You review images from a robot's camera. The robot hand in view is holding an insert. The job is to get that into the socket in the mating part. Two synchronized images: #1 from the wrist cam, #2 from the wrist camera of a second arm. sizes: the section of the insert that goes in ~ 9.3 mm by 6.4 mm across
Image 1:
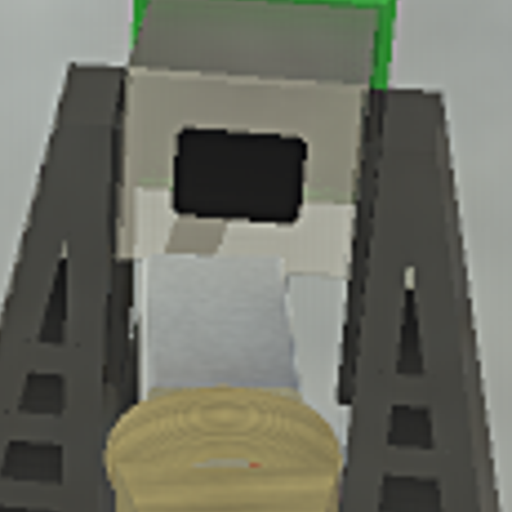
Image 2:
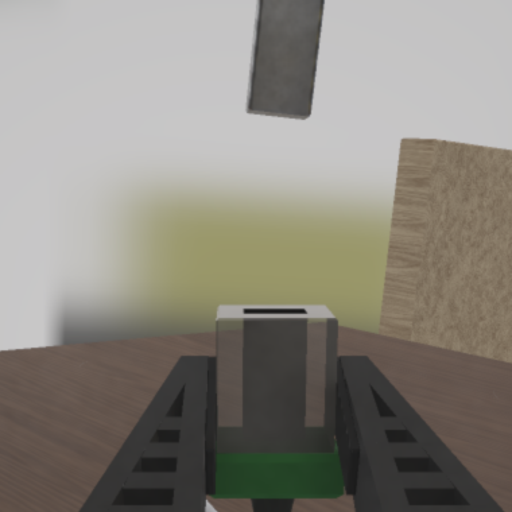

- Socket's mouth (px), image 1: (238, 176)
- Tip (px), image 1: (211, 299)
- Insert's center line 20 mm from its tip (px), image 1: (220, 420)
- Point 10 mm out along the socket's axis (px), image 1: (229, 221)
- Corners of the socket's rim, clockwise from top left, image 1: (176, 126), (308, 136), (299, 225), (170, 214)
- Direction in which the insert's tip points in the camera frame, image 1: [0.04, -0.52, 0.85]
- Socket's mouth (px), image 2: (274, 311)
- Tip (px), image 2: (277, 114)
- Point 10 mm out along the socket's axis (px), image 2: (275, 245)
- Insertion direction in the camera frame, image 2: [0.00, 0.97, 0.24]
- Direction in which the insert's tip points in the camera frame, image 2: [-0.10, 0.97, 0.23]
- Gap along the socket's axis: 29.0 mm
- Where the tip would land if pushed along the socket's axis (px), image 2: (274, 310)
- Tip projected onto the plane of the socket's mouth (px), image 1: (241, 158)

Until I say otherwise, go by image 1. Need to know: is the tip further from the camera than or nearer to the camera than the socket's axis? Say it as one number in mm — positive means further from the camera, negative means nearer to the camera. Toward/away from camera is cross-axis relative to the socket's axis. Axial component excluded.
-1.3
